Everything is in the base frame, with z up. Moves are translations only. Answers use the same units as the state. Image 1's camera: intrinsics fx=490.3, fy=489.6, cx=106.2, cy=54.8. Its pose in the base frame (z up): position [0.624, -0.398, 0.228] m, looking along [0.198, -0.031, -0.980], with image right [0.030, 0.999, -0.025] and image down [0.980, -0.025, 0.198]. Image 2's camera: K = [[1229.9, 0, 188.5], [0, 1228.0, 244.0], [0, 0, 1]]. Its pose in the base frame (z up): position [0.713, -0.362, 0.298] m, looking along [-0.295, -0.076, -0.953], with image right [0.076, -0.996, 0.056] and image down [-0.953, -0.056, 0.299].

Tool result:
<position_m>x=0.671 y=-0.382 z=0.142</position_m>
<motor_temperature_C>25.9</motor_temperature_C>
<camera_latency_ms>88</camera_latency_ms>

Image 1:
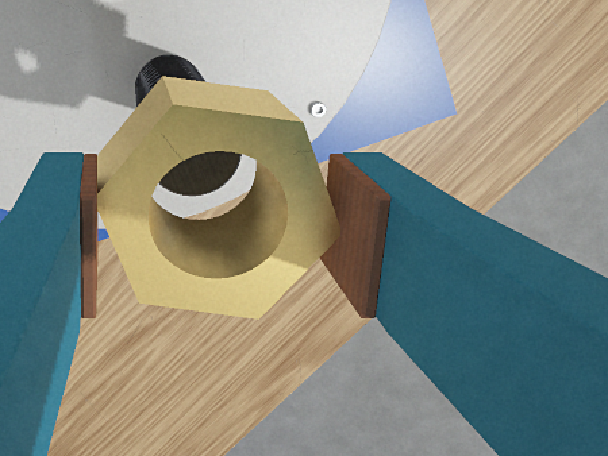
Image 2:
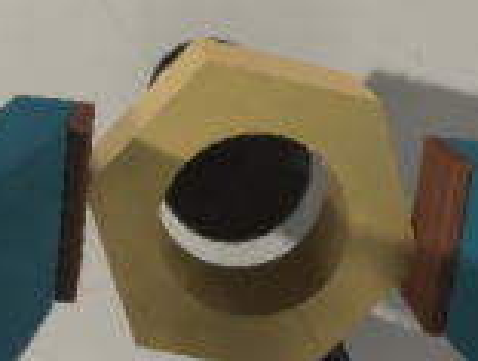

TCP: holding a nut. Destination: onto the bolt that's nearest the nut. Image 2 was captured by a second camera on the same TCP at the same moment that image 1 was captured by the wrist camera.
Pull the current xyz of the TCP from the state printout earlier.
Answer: x=0.671 y=-0.382 z=0.142

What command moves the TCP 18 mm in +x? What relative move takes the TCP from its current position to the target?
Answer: x=0.018 y=0.000 z=0.000
